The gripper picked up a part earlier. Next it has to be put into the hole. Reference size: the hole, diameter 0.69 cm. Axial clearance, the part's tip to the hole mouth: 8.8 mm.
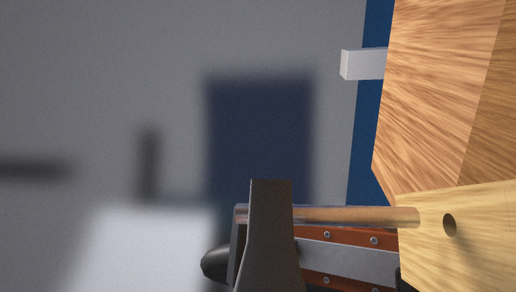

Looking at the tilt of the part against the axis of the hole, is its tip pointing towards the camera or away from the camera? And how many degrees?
Away, 6°

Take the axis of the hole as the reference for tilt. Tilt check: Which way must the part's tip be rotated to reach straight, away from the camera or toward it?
The tip must be rotated 6° toward the camera.

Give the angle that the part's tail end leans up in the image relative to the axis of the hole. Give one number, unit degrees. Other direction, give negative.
-2

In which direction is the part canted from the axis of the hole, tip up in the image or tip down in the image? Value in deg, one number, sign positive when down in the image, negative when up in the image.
-2
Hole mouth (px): [449, 225]
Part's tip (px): [414, 217]

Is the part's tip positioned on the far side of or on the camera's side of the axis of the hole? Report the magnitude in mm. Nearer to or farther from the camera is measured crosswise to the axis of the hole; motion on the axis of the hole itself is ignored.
Far side, 1 mm

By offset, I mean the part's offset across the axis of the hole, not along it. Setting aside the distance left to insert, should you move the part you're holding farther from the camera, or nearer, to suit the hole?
Nearer
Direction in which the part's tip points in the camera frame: [1.00, 0.01, -0.05]
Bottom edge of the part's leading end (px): [415, 228]
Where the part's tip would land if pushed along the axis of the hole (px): [445, 219]

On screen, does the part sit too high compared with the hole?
Yes
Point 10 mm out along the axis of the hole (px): [412, 223]
